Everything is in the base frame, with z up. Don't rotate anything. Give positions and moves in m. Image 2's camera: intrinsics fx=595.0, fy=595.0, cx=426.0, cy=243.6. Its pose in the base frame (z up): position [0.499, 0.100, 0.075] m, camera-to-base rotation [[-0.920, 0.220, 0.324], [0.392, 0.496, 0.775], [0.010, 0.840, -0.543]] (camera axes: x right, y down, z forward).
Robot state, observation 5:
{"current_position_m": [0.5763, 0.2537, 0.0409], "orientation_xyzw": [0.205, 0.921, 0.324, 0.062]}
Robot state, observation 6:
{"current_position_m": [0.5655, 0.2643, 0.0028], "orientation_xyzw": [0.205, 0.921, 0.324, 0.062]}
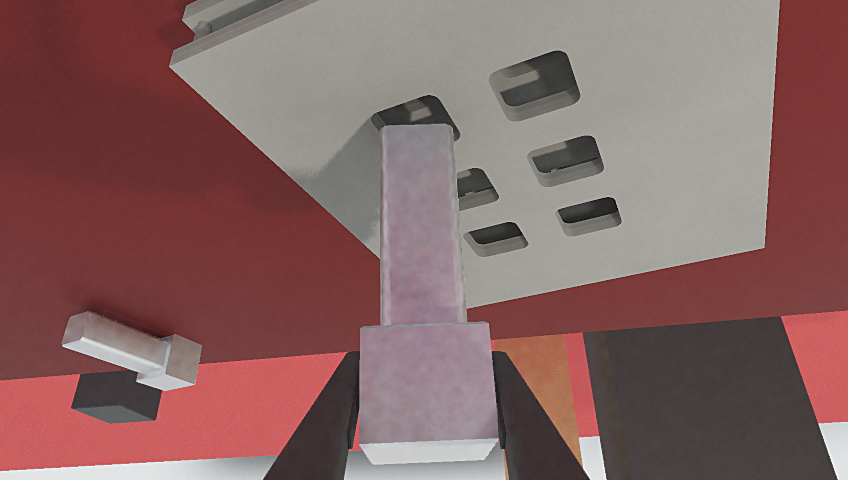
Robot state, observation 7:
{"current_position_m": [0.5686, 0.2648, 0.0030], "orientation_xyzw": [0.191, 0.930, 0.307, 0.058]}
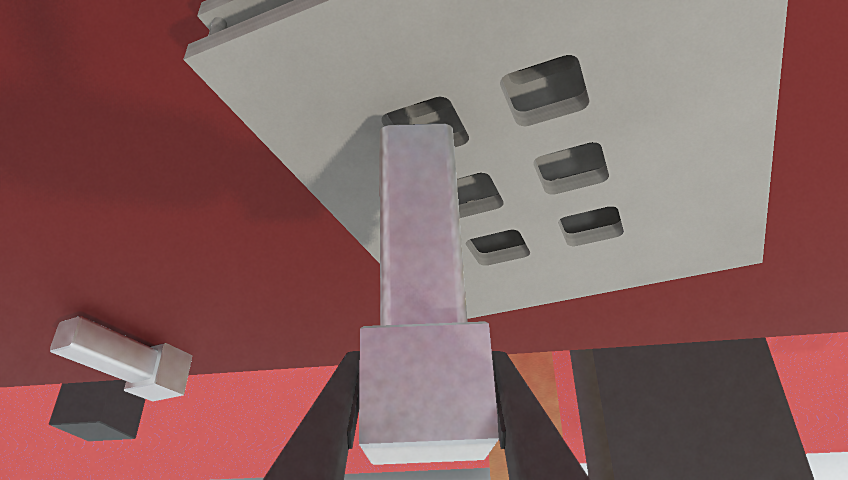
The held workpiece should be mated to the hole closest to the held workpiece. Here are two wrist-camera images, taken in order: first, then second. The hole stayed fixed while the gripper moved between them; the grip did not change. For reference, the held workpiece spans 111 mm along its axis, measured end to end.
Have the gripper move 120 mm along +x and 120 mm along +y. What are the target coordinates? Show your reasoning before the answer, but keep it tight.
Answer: Now at [0.5686, 0.2648, 0.0030]
Move by [0.1200, 0.1200, 0.0000]
x: 0.5686 + 0.1200 = 0.6886
y: 0.2648 + 0.1200 = 0.3848
z: 0.0030 + 0.0000 = 0.0030
Answer: [0.6886, 0.3848, 0.0030]

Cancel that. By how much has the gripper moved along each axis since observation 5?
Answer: [-0.0077, 0.0111, -0.0379]

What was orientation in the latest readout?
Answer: [0.191, 0.930, 0.307, 0.058]
